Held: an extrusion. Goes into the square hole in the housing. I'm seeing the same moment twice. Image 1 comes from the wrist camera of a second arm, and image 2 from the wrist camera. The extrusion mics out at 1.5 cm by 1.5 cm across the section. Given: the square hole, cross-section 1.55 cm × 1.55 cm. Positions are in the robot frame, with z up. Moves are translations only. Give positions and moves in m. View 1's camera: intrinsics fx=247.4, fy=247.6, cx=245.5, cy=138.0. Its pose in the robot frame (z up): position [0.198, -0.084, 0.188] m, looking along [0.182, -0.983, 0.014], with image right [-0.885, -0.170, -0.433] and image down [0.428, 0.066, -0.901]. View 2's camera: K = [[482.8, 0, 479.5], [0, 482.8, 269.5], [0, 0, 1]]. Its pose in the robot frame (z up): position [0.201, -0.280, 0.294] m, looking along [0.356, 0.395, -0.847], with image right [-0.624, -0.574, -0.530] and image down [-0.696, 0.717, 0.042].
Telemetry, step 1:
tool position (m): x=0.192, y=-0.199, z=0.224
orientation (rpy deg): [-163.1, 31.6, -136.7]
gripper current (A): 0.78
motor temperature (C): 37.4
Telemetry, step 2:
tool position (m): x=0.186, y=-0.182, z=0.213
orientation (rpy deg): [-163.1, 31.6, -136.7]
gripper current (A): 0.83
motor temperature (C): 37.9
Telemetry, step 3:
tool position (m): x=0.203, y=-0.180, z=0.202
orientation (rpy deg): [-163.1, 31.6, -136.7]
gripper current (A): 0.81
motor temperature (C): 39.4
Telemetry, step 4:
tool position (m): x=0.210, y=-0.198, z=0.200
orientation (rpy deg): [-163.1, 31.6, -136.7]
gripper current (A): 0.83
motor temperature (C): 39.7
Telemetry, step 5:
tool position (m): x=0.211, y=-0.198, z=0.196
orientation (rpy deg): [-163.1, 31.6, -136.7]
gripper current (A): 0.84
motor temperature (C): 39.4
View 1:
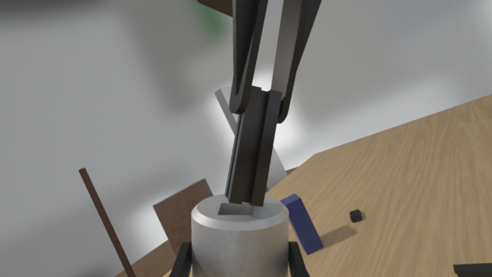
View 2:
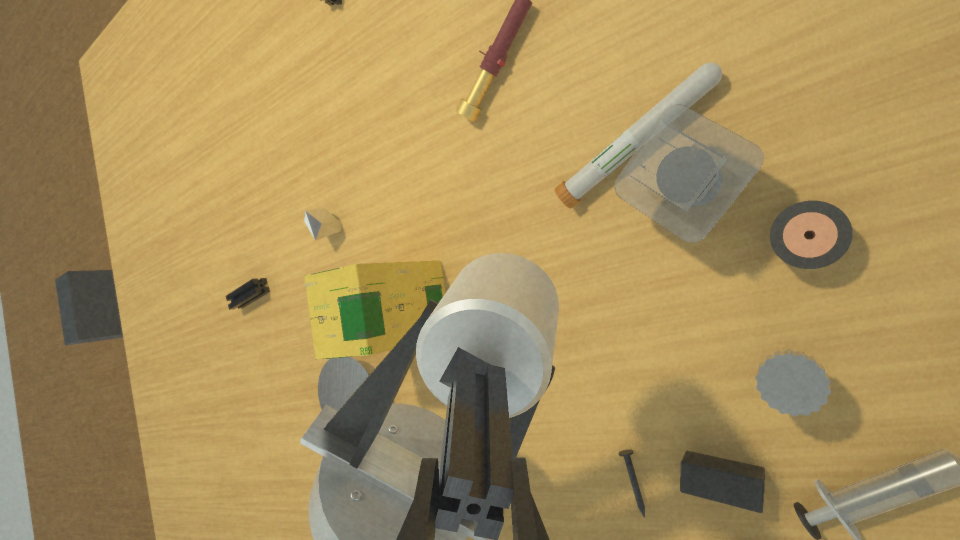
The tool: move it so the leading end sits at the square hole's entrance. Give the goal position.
x=0.215, y=-0.196, z=0.194
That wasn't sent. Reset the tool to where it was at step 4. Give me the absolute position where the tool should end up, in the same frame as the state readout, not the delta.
x=0.210, y=-0.198, z=0.200
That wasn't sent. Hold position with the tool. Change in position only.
x=0.000, y=0.000, z=0.000
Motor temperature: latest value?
39.4 C
